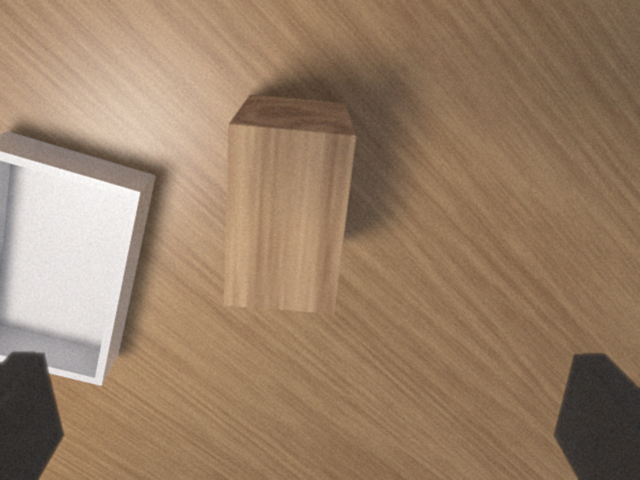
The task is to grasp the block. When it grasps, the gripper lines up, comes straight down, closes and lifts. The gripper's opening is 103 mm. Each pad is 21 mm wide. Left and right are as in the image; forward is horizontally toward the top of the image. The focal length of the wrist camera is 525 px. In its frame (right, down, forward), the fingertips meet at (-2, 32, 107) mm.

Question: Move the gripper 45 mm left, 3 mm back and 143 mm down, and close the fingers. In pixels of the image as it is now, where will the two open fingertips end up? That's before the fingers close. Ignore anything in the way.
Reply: (98, 188) and (326, 189)

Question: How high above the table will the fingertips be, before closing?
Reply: 24 mm

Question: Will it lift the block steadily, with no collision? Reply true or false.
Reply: false
